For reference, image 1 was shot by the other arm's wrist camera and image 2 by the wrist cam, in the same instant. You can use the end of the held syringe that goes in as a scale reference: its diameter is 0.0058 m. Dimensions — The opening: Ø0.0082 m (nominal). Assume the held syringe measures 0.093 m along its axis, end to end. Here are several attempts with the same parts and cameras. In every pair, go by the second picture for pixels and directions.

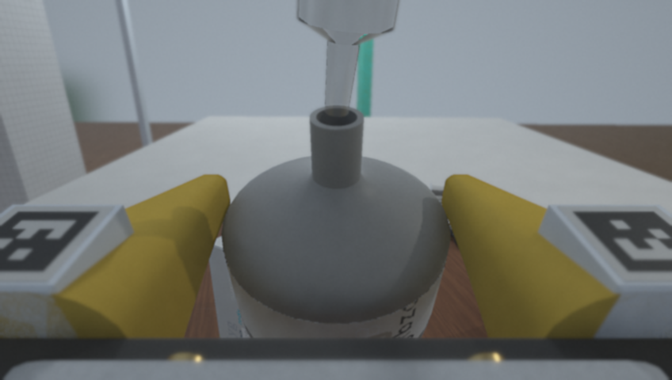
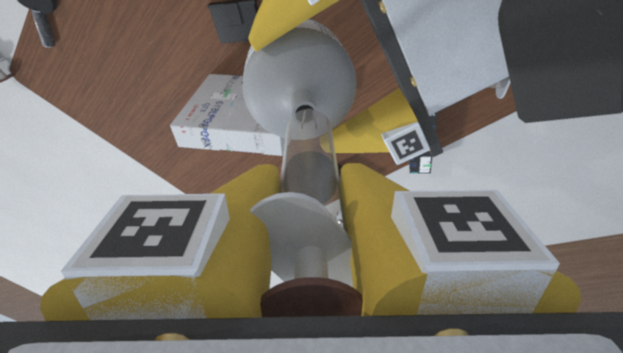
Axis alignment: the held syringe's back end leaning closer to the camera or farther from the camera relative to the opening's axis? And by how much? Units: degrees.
Closer, 4.1 degrees
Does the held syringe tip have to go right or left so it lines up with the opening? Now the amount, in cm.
Left, 0.16 cm
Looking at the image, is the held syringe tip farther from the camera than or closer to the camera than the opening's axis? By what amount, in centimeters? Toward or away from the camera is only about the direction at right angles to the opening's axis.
Closer, 0.05 cm
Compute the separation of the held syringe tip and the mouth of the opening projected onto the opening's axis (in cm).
0.18 cm

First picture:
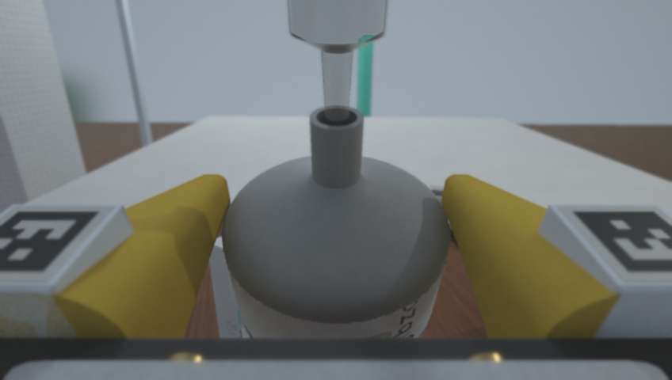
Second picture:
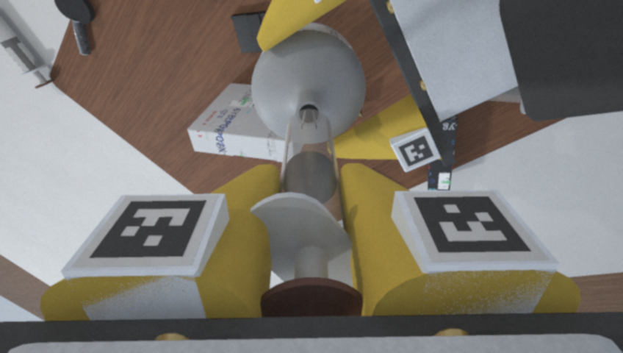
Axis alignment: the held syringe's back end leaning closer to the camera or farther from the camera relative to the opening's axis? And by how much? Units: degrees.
0.0 degrees
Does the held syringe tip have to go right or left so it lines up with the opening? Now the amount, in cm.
0.00 cm
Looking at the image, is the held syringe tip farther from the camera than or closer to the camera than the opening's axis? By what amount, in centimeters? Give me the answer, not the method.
0.00 cm
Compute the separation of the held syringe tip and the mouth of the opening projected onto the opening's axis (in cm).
0.01 cm

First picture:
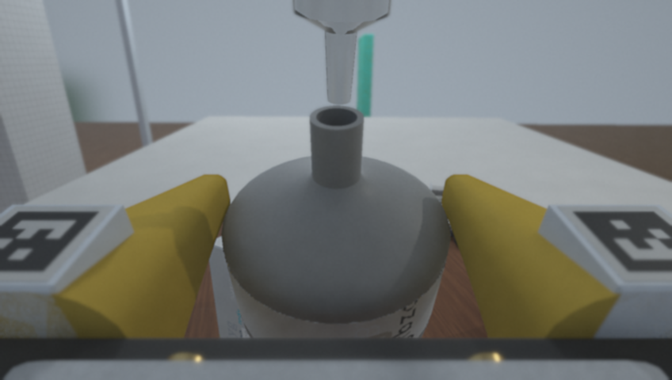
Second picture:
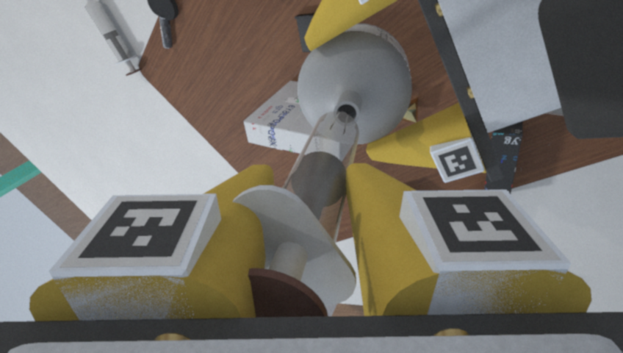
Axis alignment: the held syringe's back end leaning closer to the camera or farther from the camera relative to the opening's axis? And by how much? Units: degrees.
Closer, 0.5 degrees
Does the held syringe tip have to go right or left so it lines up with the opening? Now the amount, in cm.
Right, 0.13 cm
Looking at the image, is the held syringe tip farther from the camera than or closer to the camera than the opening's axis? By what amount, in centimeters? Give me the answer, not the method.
Farther, 0.06 cm
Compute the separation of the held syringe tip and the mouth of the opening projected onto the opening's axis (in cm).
0.29 cm
